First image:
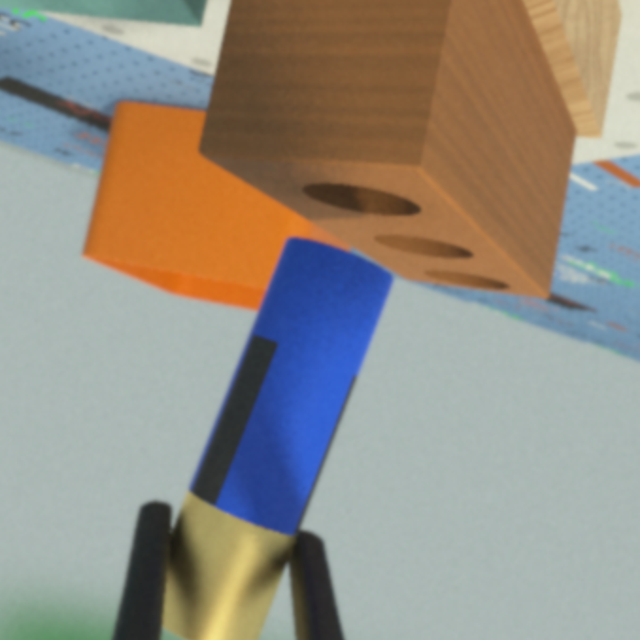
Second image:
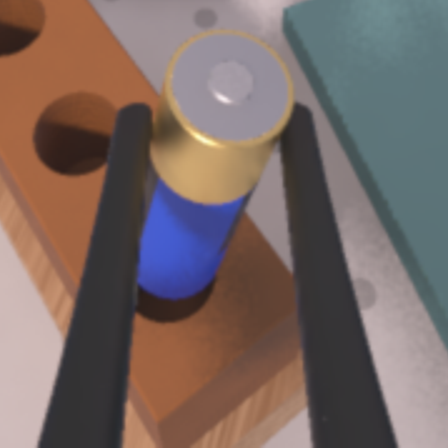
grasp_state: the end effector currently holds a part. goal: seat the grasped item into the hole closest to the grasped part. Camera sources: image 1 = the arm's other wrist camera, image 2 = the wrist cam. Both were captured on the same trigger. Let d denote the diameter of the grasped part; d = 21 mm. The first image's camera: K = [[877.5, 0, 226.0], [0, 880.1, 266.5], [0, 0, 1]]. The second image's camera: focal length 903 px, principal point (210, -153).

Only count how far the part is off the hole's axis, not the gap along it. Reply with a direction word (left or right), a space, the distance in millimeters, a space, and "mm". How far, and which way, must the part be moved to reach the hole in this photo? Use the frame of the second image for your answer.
left 1.6 mm
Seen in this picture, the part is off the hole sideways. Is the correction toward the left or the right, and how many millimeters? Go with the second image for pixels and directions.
Toward the left, 1.6 mm
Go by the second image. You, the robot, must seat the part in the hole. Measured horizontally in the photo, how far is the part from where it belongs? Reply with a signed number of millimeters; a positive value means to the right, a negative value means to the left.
+1.6 mm
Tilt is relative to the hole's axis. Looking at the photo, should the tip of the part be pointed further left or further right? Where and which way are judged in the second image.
It should be pointed further right.
